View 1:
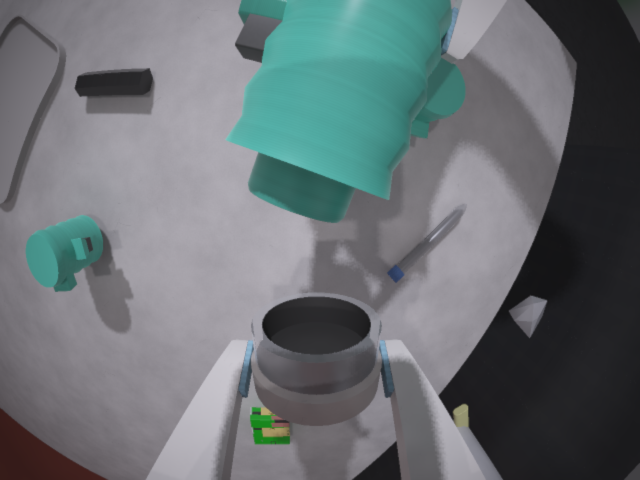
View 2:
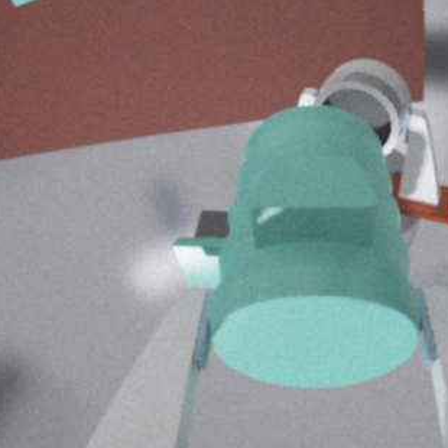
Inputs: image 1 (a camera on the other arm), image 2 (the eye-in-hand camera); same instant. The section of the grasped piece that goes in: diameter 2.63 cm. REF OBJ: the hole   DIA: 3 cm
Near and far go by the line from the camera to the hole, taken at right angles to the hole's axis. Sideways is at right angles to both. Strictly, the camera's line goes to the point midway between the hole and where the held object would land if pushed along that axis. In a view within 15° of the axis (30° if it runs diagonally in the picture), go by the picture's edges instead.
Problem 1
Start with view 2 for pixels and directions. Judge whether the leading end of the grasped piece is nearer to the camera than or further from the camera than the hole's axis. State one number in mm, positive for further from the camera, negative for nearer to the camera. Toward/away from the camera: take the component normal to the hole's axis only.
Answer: -2
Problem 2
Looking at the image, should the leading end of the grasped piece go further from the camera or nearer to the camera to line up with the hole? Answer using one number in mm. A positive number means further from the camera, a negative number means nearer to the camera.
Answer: 2
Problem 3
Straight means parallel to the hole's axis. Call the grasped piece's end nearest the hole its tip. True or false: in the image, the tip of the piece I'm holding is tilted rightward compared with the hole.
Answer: False
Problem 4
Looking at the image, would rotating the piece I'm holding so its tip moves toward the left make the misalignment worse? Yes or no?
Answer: Yes
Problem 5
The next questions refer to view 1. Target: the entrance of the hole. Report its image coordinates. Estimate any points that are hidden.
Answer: (316, 320)
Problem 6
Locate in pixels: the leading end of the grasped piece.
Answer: (294, 203)
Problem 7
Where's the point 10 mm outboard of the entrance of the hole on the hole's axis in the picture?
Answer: (316, 288)
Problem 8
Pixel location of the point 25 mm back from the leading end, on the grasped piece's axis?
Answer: (329, 112)
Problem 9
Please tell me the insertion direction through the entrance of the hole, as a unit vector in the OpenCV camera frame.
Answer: [0.00, 0.97, 0.24]
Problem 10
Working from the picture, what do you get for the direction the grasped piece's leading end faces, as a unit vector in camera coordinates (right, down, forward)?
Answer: [-0.35, 0.90, 0.24]
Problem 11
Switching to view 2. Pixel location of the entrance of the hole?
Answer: (354, 124)
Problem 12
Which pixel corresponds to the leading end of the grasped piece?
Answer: (313, 150)
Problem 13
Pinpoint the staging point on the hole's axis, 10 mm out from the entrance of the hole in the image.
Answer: (347, 136)
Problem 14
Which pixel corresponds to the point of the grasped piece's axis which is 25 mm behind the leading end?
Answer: (313, 202)
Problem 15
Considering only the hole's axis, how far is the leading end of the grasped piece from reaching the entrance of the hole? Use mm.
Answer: 31 mm
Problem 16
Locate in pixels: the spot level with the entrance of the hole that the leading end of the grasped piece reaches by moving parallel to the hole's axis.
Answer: (341, 109)
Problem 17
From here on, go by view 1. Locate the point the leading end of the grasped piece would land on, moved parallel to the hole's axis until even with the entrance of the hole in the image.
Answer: (297, 311)
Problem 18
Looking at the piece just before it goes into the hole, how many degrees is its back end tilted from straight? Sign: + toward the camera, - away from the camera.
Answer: +2°
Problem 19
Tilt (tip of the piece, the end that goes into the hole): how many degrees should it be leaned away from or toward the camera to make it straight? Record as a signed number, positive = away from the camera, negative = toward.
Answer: -2°
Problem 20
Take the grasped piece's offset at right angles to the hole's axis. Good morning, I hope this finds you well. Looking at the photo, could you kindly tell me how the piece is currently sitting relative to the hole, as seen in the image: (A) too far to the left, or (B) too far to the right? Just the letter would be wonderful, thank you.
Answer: A
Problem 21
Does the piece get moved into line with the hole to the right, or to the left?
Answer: right
